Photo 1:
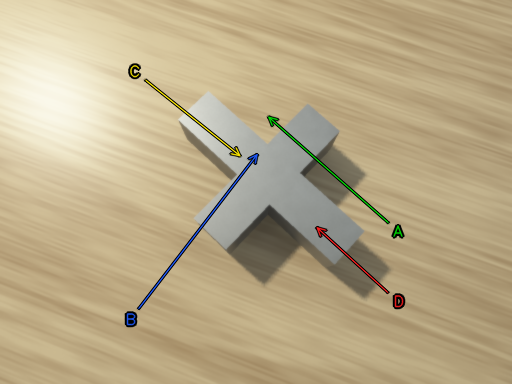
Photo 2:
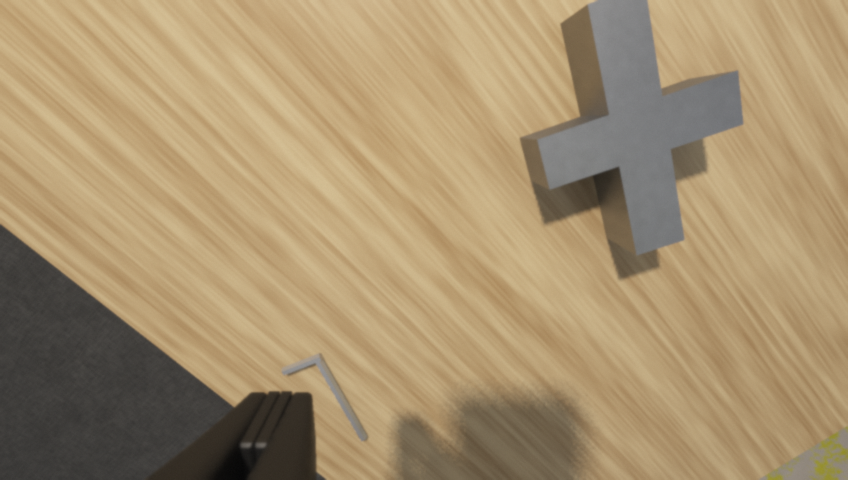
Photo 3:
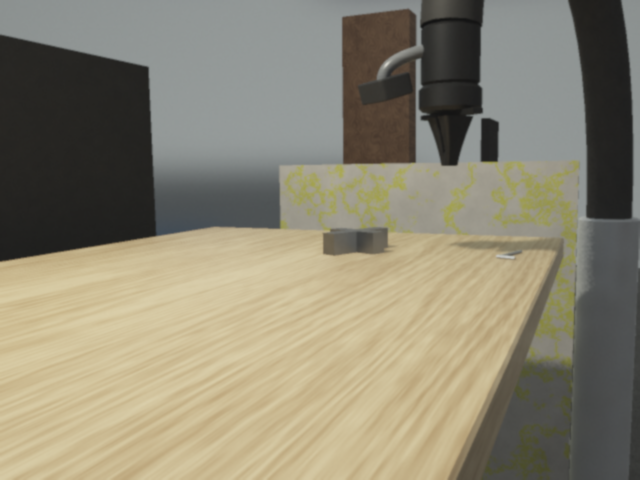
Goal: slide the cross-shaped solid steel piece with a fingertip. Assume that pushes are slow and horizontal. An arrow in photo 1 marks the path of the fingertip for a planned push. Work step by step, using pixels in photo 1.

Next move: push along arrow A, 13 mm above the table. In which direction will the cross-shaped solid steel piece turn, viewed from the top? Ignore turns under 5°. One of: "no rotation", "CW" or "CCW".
Center of mass: (267, 181)
Path: (388, 222) to (268, 117)
Looking along the push, its line passes 25 mm right of the center of mass.
Pushing on the right turns it counterclockwise.
Answer: CCW
